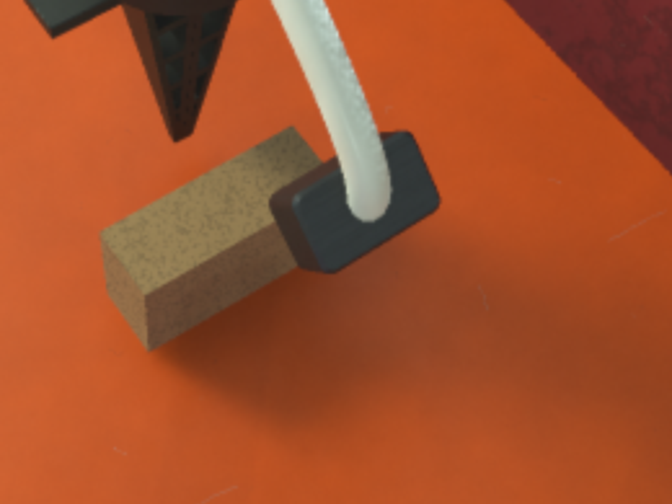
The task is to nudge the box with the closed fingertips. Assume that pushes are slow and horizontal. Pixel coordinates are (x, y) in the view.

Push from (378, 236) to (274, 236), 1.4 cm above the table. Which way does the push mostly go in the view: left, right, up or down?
left

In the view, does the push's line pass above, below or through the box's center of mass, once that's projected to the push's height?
Above it

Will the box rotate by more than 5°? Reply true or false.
true
